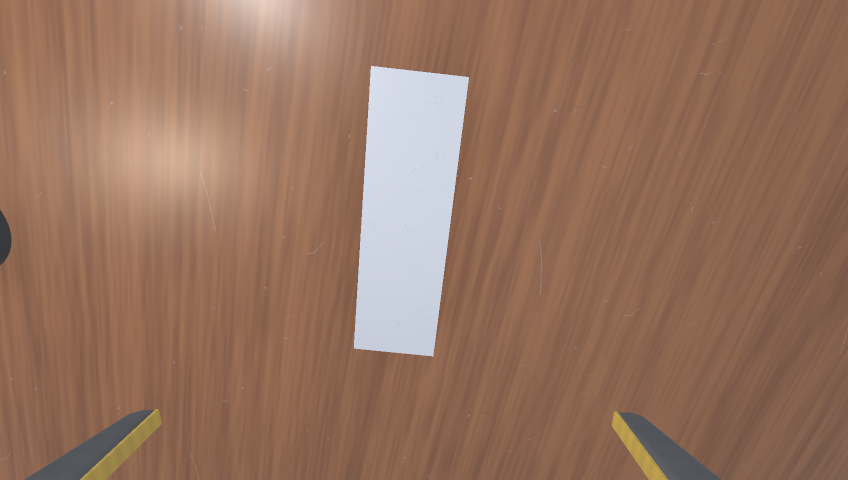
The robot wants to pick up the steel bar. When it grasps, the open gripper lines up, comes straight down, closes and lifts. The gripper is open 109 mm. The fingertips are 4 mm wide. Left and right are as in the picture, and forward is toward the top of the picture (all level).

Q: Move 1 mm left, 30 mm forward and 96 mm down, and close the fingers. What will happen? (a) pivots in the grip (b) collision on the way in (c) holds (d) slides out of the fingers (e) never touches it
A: c

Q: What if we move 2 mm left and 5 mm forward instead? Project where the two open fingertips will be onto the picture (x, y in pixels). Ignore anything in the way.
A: (150, 398) and (608, 400)

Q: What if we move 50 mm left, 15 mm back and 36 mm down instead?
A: (109, 374) and (411, 375)
